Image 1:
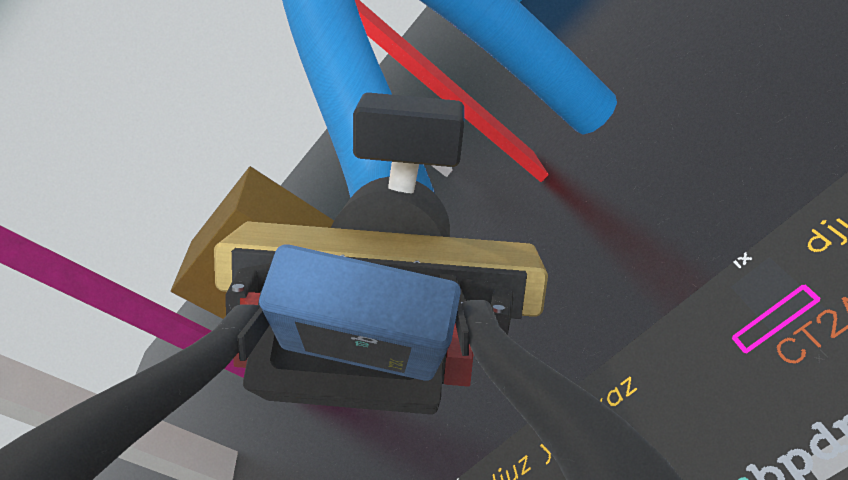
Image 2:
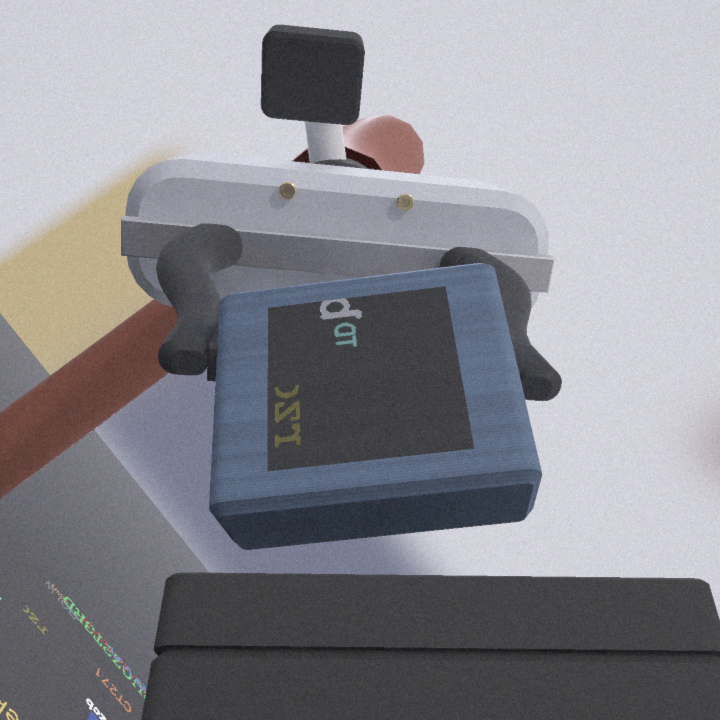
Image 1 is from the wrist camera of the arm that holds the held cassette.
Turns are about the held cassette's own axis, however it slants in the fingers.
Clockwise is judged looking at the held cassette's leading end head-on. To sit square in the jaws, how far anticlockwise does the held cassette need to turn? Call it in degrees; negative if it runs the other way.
-13
